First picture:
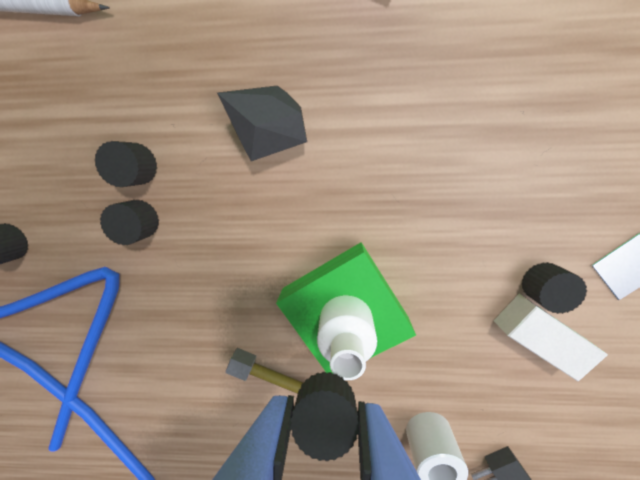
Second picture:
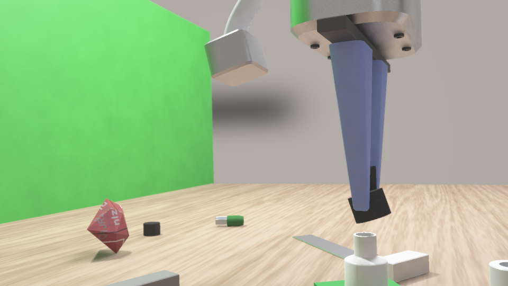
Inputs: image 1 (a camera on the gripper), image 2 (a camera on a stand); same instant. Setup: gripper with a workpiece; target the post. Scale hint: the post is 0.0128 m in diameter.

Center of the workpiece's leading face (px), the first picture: (325, 401)
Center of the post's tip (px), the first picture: (347, 365)
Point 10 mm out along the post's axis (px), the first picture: (348, 385)
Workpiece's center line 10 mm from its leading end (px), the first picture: (325, 417)
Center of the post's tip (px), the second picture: (364, 234)
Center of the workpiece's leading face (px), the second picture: (373, 218)
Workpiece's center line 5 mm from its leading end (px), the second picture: (370, 209)
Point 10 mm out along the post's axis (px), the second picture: (364, 216)
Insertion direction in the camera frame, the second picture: [0.03, 1.00, -0.01]
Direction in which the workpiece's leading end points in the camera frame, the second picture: [0.31, 0.94, -0.14]
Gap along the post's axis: 10.7 mm
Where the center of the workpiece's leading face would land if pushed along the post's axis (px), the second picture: (374, 237)
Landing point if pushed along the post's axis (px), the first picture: (327, 379)

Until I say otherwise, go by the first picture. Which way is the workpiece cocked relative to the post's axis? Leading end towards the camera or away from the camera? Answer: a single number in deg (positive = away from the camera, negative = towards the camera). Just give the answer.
18

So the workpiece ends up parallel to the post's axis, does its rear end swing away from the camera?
Yes

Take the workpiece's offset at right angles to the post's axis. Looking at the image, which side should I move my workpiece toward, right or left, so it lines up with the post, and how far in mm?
Right, 7.4 mm

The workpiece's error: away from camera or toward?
Away from the camera.

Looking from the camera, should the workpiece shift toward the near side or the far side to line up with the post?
Near side

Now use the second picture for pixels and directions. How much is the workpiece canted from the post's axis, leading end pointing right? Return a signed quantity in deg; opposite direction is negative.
18

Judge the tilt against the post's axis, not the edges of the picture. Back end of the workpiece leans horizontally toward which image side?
Left

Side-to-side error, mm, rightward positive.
5.0 mm
